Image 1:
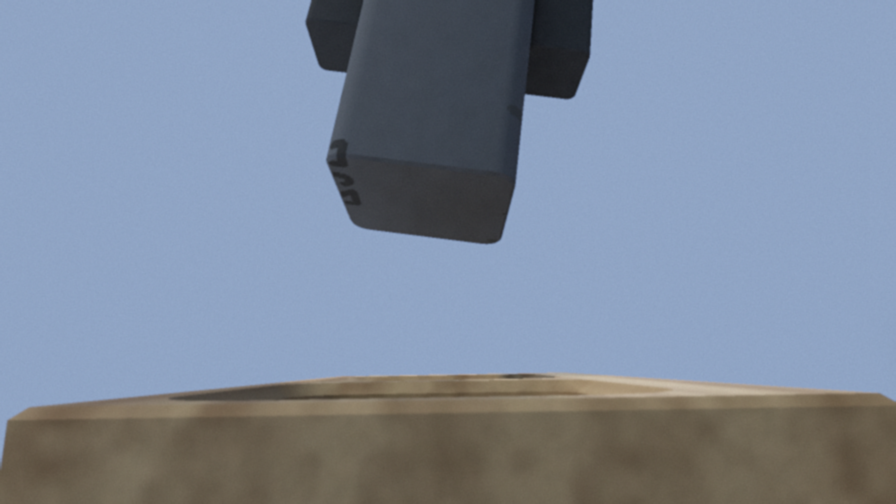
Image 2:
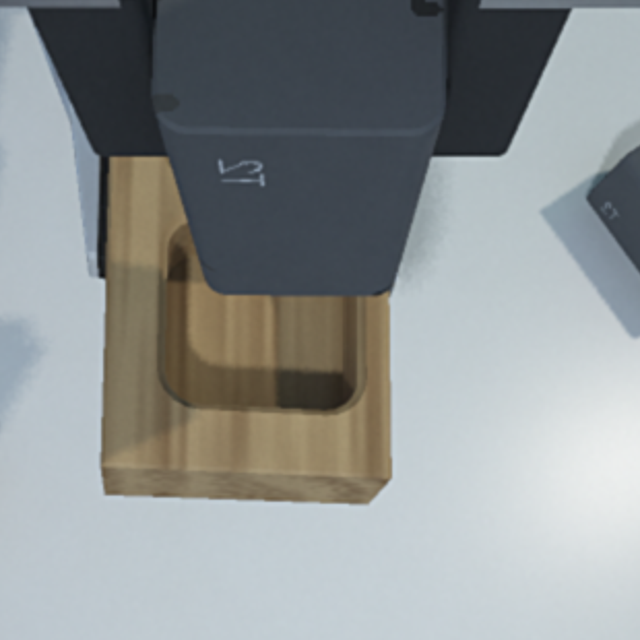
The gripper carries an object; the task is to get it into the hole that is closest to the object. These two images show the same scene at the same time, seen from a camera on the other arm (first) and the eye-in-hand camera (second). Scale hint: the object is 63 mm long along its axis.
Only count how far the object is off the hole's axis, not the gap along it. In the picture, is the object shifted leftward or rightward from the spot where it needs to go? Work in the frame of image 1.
It's shifted leftward.

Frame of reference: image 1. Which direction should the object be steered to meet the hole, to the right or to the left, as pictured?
It should be steered to the right.

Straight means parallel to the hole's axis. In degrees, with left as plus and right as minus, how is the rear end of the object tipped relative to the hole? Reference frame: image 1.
-8.8°

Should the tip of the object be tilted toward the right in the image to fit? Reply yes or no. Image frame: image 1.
yes

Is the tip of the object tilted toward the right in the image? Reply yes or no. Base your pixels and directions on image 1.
no

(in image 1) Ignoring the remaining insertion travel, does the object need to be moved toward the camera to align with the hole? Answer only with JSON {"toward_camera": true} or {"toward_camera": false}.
{"toward_camera": false}

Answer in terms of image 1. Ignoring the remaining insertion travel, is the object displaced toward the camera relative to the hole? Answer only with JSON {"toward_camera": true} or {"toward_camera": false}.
{"toward_camera": true}

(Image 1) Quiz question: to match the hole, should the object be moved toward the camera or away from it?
Away from it

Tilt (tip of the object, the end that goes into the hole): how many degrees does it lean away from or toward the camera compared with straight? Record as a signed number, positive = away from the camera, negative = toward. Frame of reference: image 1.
-7.9°

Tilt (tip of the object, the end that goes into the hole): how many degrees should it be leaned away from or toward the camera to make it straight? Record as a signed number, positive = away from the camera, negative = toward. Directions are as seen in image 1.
7.9°

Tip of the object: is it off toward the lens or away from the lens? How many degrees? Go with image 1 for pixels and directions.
Toward the lens, 7.9°
